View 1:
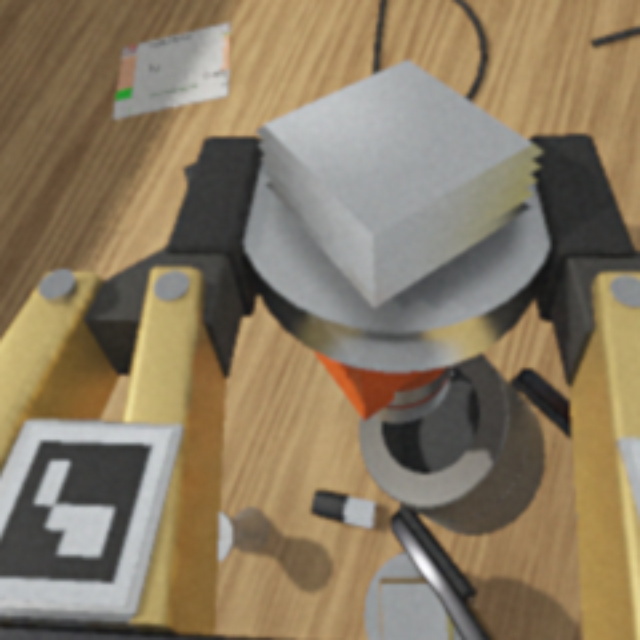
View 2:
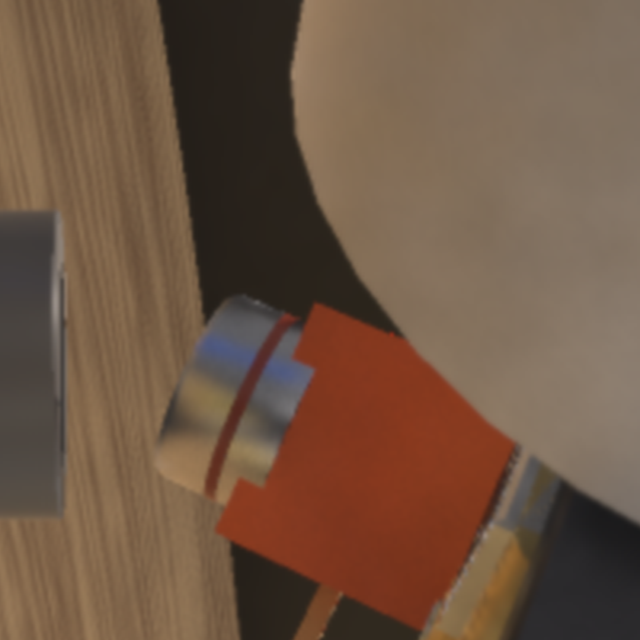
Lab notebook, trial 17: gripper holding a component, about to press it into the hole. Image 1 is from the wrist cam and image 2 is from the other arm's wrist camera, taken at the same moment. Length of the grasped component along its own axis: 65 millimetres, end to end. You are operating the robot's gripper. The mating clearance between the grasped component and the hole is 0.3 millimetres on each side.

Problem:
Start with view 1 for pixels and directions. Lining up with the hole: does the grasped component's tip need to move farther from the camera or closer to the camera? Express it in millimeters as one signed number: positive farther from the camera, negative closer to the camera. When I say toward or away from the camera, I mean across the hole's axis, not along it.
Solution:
-2.6
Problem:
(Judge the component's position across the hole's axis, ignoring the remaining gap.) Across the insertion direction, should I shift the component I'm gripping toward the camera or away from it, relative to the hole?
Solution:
I should shift it toward the camera.
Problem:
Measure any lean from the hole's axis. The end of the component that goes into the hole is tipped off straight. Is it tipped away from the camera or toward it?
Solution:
away
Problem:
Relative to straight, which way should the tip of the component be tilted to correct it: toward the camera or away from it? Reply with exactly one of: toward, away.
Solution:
toward
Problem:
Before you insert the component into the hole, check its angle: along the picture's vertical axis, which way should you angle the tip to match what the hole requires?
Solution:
Up
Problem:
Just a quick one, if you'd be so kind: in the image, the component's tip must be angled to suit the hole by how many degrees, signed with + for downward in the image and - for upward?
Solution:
-22°
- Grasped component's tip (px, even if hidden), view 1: (394, 369)
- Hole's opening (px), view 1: (428, 415)
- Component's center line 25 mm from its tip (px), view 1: (394, 300)
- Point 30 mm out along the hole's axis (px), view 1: (359, 359)
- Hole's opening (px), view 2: (62, 364)
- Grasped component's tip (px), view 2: (197, 383)
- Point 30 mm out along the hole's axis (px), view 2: (316, 361)
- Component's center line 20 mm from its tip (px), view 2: (348, 452)
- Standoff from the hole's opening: 16.0 mm
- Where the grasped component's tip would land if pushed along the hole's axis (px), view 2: (63, 384)
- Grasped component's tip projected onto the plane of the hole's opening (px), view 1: (427, 398)
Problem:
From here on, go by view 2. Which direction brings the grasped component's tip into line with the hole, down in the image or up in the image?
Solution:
Up
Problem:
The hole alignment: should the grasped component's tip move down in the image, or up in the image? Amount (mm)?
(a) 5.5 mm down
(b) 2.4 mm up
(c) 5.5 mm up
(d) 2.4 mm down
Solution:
b
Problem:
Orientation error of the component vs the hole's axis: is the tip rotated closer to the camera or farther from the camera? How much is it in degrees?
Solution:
15 deg farther
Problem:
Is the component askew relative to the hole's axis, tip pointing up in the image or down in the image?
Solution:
Up
